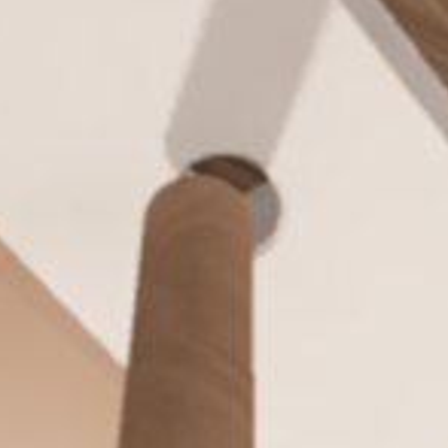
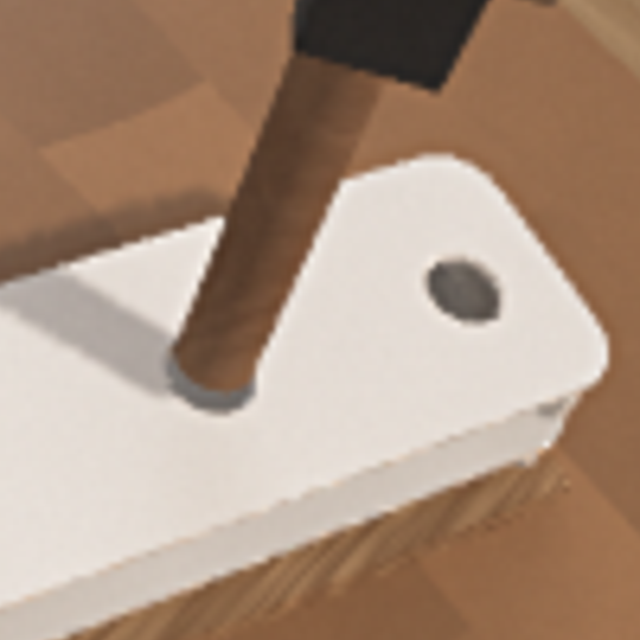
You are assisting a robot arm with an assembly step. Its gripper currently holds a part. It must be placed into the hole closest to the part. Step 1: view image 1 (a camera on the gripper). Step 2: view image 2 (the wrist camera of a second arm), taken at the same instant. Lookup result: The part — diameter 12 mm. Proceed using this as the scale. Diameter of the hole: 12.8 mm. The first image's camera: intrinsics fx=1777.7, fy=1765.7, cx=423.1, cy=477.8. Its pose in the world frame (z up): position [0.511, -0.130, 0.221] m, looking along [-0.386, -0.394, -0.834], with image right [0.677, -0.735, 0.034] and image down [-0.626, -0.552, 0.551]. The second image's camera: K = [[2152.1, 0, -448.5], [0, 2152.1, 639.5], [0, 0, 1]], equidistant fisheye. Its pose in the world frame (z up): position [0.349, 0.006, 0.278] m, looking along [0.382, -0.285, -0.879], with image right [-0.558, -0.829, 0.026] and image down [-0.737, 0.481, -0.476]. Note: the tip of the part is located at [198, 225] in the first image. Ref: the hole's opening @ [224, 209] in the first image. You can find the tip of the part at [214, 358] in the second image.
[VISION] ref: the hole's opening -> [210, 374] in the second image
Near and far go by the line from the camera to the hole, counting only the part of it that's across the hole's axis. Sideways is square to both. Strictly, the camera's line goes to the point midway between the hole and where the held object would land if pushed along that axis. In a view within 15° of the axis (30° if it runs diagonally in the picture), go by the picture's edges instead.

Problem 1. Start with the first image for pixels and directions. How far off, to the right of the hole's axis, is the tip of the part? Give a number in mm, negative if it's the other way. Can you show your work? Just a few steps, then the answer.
Tip at [198, 225], hole at [224, 209]
Gap along the axis ≈ 6.7 mm
Pushed straight in, it lands at [202, 200]
Its miss has a component of 23.4 px to the left
Scale that way ≈ 9.01 px/mm
Offset = 23.4 / 9.01 = 2.6 mm
Answer: -2.6

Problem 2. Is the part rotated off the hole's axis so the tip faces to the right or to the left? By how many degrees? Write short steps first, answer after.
Tip at [198, 225]
30 mm back along its center line: [191, 360]
If it were straight, that would be at [175, 361]
The difference has a component of 15.6 px to the right
At about 10.66 px/mm, that's 15.6 / 10.66 = 1.5 mm
Its back end leans asin(1.5 / 30) = 3° that way, so its tip points to the left
Answer: Left, 3°

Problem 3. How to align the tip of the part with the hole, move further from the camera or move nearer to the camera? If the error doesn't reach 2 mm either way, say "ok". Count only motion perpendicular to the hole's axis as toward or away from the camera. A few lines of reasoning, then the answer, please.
The first image: tip at [198, 225], hole at [224, 209]
The second image: tip at [214, 358], hole at [210, 374]
Let g be the gap along the axis, d the offset away from the first image's camera, and s the offset to the right in the first image
s ≈ -2.6 mm
In the first image it looks 2.2 mm out along the axis: 0.42 g + 0.91 d + 0.01 s = 2.2
In the second image it looks 2.3 mm out along the axis: 0.64 g + 0.06 d + 0.76 s = 2.3
Solving: g = 6.7 mm, d = -0.7 mm
Answer: ok
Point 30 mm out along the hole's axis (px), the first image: [206, 338]
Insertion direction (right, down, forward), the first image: [-0.03, -0.55, 0.83]
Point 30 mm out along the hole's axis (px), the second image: [271, 244]
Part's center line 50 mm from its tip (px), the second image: [321, 107]
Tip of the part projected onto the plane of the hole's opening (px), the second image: [201, 385]
